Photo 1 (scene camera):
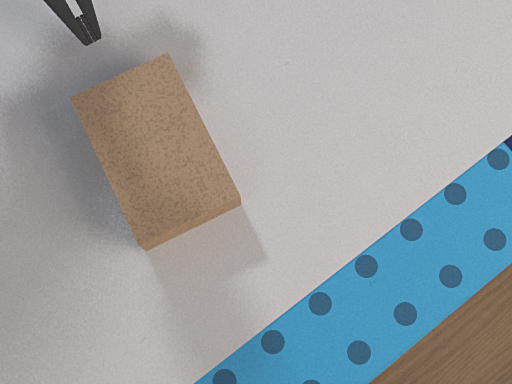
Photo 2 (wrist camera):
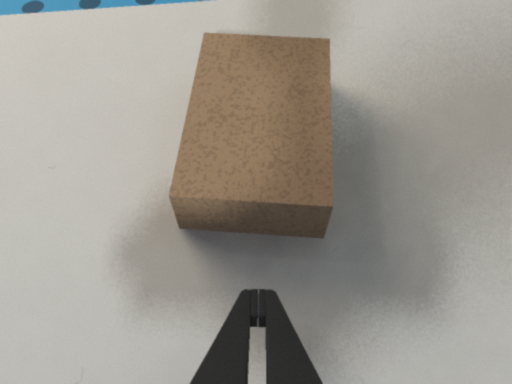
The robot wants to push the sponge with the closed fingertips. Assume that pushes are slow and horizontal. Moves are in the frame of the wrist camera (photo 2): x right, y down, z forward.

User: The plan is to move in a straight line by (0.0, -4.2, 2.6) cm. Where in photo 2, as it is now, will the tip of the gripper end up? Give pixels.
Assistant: (258, 175)

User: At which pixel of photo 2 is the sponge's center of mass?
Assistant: (259, 127)

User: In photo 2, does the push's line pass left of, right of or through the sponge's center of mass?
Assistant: Through it

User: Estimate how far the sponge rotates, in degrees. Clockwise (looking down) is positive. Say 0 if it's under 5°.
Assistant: 0

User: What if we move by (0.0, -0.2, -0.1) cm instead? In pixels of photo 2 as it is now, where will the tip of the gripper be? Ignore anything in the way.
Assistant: (258, 287)

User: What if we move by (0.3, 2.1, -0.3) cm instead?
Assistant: (266, 358)

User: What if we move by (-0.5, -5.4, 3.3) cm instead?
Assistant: (246, 147)
